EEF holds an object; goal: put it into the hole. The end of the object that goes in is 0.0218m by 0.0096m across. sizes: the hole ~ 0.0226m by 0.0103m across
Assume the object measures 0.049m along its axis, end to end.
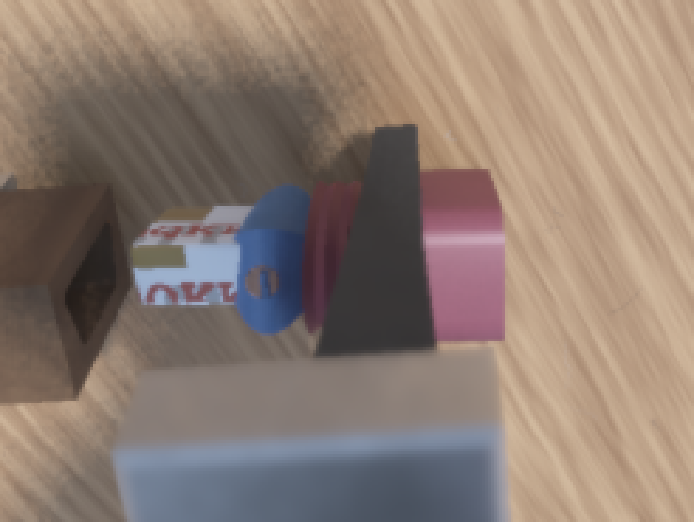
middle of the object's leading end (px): (152, 256)
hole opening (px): (94, 284)
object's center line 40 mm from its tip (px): (431, 250)
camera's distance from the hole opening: 15.6 cm
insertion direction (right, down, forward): [-1.00, 0.07, 0.03]
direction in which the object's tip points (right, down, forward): [-1.00, 0.02, 0.01]
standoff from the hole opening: 9.2 mm
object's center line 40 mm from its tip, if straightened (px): (430, 236)
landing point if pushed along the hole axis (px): (89, 261)
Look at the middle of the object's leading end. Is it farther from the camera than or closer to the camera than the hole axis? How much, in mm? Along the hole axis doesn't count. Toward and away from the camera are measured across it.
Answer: closer, 1.9 mm
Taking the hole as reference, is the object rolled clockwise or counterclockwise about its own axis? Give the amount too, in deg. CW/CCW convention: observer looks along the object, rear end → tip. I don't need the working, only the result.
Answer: clockwise, 13 degrees
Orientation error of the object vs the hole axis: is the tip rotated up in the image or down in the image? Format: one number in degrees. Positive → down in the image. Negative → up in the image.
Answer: -3
